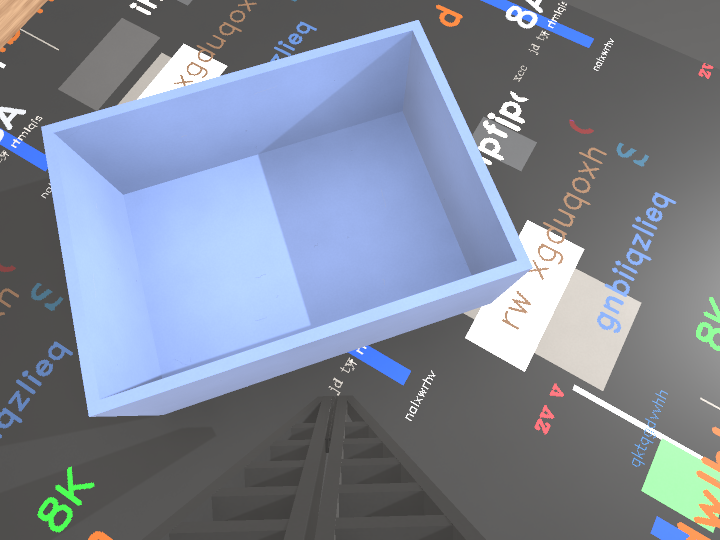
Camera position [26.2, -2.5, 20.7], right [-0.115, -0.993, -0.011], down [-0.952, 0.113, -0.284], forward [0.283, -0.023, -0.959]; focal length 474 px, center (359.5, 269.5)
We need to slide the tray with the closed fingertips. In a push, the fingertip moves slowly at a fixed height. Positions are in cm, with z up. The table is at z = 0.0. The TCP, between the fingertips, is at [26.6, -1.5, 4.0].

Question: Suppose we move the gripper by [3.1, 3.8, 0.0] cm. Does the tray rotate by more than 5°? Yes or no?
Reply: Yes

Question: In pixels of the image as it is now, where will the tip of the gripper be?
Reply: [219, 325]

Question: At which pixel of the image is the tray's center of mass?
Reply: [289, 229]

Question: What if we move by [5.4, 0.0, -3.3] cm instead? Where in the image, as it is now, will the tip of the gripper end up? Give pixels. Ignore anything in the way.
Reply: [327, 275]

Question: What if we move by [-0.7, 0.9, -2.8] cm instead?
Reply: [319, 423]
